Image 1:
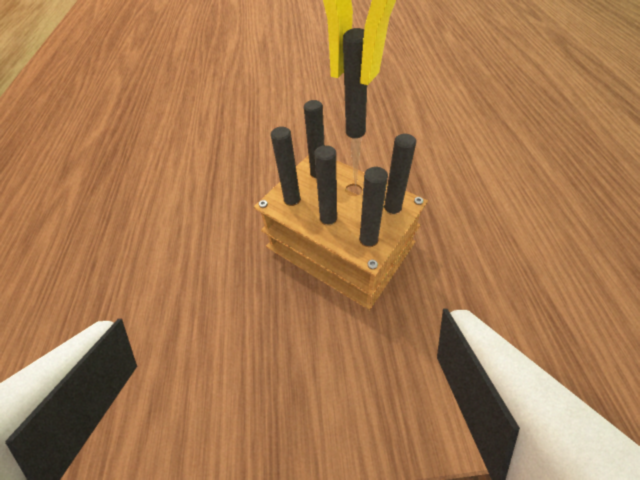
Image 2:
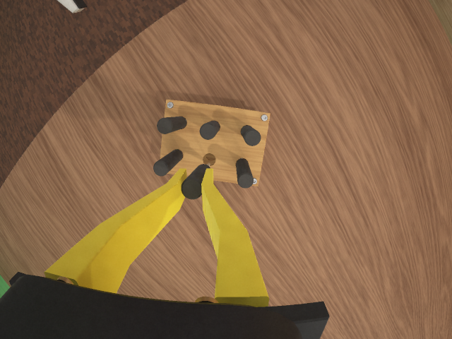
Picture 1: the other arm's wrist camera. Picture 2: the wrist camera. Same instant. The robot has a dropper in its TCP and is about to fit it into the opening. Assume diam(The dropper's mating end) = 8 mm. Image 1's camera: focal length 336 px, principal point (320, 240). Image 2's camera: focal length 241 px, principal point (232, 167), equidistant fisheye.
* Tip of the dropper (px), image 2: (209, 163)
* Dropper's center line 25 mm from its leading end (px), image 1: (355, 163)
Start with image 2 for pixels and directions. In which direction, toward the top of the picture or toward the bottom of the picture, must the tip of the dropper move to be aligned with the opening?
Up
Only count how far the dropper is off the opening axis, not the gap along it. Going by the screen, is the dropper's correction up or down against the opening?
The correction is up on the screen.
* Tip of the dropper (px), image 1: (355, 186)
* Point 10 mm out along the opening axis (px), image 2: (208, 161)
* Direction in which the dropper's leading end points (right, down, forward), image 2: [-0.01, -0.14, 0.99]
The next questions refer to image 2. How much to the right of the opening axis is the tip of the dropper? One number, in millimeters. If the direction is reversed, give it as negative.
0.0
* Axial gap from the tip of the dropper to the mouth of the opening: 0.2 mm
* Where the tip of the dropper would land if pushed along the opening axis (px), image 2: (209, 163)
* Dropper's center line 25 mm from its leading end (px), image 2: (207, 166)
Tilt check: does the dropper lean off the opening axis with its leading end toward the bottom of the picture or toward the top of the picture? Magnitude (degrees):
5° down
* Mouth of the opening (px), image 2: (209, 159)
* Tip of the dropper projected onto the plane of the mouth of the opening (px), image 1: (355, 186)
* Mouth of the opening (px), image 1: (353, 189)
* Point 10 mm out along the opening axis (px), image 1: (354, 180)
